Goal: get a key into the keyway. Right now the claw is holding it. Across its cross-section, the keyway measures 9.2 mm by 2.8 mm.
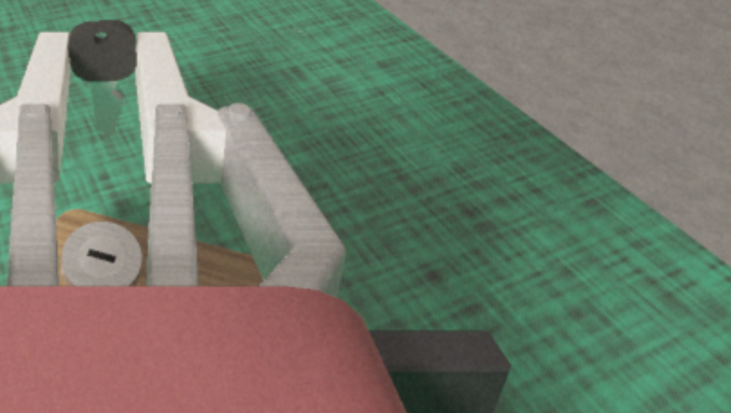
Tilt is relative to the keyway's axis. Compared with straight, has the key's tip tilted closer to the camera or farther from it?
Closer to the camera.
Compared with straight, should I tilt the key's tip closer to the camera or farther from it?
Farther from the camera.
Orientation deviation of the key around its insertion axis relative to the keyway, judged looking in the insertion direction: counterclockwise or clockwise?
counterclockwise
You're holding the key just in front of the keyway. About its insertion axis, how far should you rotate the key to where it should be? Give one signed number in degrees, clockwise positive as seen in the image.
+17.7°
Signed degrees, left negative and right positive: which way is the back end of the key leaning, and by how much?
-4.9°
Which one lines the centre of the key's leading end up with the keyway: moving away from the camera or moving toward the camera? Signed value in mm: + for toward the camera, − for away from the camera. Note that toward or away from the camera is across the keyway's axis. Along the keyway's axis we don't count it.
18.0
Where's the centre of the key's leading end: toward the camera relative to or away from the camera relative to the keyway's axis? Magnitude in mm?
18.0 mm away
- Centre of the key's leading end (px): (111, 131)
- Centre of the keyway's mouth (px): (101, 255)
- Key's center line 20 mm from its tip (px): (105, 81)
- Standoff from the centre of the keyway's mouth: 36.8 mm
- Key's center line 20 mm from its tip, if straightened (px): (111, 82)
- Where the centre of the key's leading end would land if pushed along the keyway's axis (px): (109, 208)
